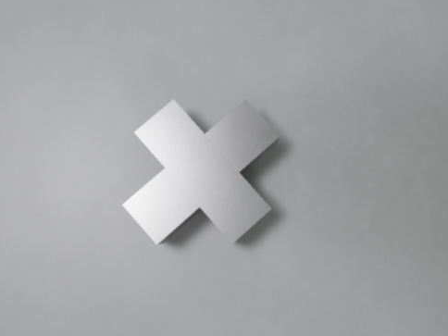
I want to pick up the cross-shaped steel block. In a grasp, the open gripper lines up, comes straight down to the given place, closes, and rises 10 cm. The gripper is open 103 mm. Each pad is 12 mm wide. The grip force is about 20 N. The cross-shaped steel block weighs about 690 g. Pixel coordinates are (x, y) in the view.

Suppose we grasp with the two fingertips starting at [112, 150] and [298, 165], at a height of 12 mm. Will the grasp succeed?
Yes
